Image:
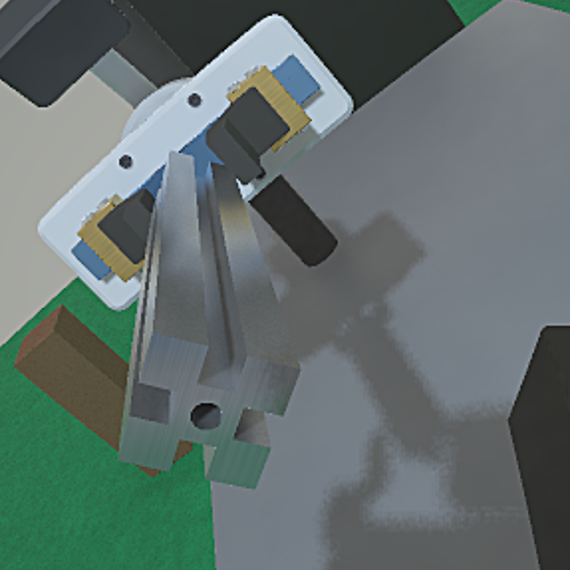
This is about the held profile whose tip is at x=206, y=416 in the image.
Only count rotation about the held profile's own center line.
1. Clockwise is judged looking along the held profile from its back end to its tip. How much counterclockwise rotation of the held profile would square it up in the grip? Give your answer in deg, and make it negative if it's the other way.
32
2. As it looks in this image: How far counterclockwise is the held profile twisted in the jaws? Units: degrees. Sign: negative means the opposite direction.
32
